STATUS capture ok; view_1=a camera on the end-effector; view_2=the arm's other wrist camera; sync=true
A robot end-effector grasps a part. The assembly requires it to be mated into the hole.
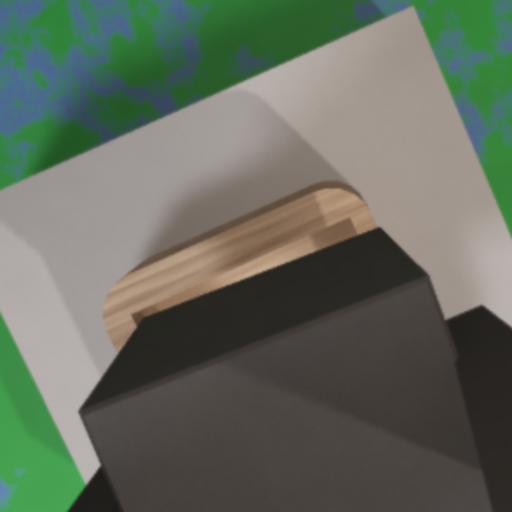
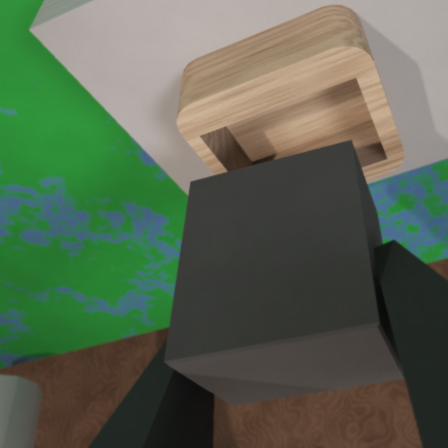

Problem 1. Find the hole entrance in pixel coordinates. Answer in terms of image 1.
(276,345)

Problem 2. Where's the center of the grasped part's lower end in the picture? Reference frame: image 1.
(294,353)

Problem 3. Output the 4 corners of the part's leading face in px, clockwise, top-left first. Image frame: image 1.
(148,318), (377,230), (435,387), (212,475)

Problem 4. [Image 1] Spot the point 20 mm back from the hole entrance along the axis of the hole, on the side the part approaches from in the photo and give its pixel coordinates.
(271,370)

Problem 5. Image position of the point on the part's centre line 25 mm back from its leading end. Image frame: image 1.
(297,389)

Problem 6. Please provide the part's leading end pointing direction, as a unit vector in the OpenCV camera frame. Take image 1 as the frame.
[-0.08, -0.09, 0.99]

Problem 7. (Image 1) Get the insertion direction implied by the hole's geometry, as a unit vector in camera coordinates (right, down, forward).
[-0.03, -0.10, 0.99]

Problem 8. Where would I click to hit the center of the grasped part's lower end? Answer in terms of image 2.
(288,195)

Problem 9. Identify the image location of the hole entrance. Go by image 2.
(298,148)

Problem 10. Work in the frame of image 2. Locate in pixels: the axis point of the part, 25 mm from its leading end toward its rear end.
(290,257)

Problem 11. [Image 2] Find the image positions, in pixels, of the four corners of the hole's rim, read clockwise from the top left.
(199,136), (356,77), (387,158), (253,203)

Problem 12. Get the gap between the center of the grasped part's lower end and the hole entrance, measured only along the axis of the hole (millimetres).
20

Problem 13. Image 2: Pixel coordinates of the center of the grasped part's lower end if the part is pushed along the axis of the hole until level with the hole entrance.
(284,155)

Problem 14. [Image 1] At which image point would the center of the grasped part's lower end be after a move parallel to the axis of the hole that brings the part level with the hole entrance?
(297,330)

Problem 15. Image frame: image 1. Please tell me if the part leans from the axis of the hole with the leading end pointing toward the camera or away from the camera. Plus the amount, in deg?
1 deg away

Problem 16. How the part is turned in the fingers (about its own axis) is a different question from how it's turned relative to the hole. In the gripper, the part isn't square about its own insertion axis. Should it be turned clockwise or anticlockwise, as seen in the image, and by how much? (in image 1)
anticlockwise, 4°

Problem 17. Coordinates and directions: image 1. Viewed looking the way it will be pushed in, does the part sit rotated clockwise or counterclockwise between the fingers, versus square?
clockwise

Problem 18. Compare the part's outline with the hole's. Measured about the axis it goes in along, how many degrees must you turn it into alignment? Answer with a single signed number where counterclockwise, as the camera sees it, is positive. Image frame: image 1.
+3 degrees

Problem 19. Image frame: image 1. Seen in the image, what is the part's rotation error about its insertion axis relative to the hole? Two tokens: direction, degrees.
clockwise 3

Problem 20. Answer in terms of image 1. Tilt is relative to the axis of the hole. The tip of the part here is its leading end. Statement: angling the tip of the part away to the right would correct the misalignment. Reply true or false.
true

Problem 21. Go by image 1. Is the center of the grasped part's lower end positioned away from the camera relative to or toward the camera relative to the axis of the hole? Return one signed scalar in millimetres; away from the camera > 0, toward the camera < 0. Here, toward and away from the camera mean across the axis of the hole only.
-4

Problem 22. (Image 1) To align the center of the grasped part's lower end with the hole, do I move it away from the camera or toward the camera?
Away

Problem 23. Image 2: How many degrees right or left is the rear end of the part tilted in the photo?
3° left.

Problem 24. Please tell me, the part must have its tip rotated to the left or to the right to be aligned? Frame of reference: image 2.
To the left.

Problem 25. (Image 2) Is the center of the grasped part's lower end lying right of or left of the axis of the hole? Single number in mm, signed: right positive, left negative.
-5
